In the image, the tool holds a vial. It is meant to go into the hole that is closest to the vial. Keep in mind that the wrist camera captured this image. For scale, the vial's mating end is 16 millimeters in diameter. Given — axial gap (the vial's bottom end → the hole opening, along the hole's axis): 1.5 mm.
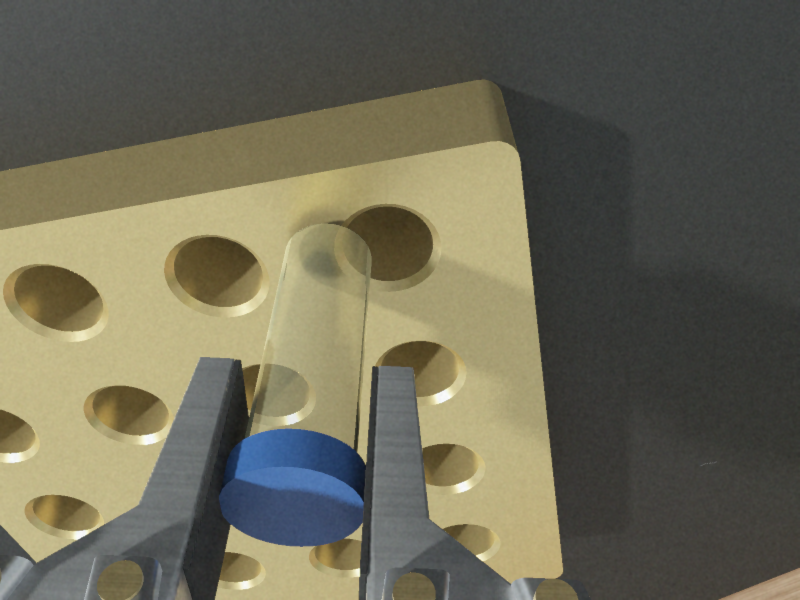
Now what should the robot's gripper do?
Swing the vial's tail end 3 degrees closer to the camera, pivoting on its tip. Move the vial 11 mm right and 1 mm closer to the camera. Then push it straight in.

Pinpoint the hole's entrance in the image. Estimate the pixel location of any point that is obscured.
(387, 249)

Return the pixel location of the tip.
(329, 255)

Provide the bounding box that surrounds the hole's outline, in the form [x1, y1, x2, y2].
[342, 210, 433, 285]

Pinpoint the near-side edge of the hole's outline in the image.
(391, 211)

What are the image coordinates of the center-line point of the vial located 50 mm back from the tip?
(295, 488)

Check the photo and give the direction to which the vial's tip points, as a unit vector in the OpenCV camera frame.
[0.02, -0.67, 0.74]

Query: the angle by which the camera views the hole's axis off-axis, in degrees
35 degrees

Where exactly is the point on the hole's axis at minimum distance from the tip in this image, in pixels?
(387, 254)

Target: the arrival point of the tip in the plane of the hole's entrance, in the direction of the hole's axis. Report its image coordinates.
(329, 250)

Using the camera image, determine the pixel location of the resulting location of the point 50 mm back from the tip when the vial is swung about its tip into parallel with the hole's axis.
(300, 476)
